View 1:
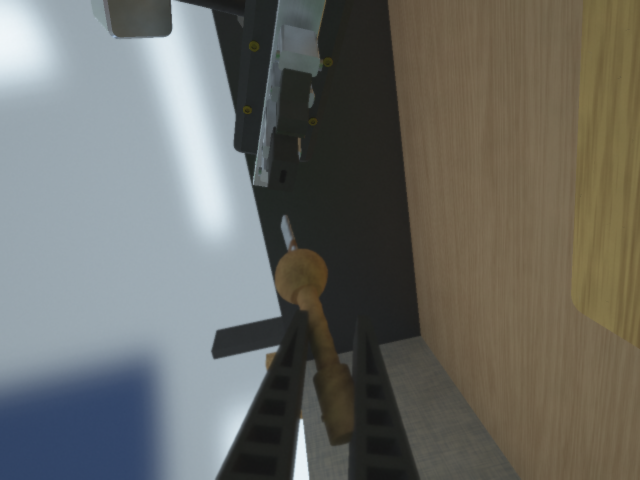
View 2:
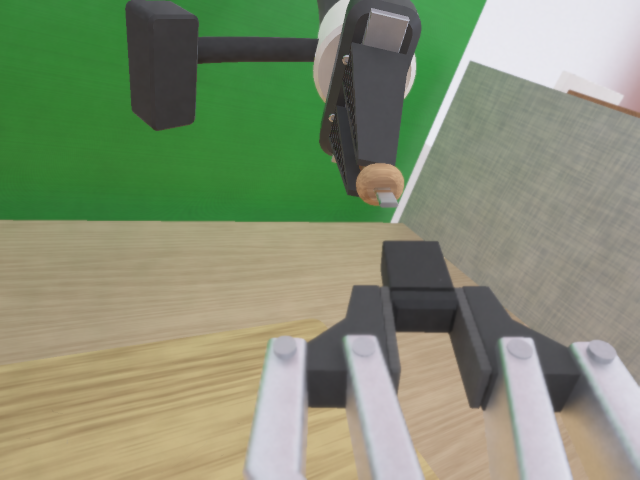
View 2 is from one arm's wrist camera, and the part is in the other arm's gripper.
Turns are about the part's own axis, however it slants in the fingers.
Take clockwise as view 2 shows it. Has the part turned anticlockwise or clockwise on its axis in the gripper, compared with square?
anticlockwise
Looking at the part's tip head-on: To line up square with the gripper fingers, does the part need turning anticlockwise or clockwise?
clockwise
